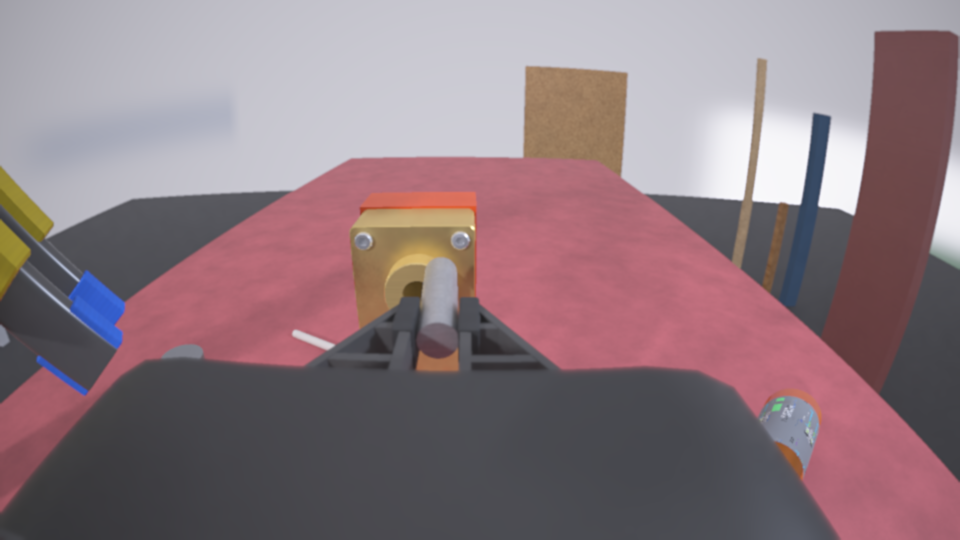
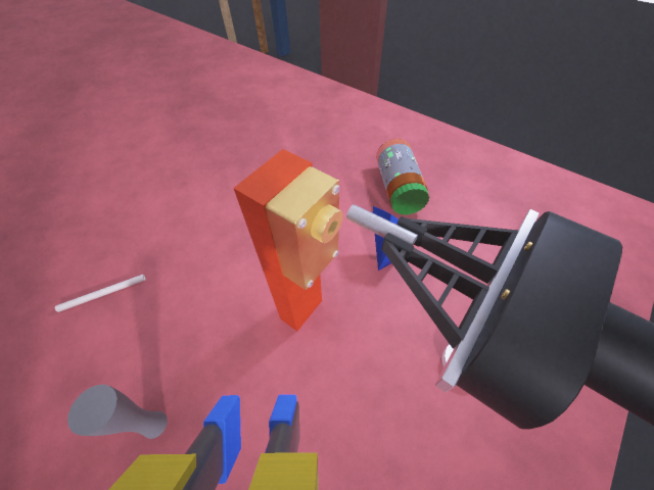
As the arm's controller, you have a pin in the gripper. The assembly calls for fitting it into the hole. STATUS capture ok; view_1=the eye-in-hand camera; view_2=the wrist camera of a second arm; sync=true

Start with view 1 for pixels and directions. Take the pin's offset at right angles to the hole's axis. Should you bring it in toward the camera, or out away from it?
Out away from it
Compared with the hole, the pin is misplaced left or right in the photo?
Right
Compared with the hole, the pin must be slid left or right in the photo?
Left
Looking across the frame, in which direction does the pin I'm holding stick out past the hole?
To the right.
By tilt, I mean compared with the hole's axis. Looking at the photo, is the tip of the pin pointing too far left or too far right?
It's pointing too far left.
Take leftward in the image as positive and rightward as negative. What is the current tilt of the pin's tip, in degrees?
2°
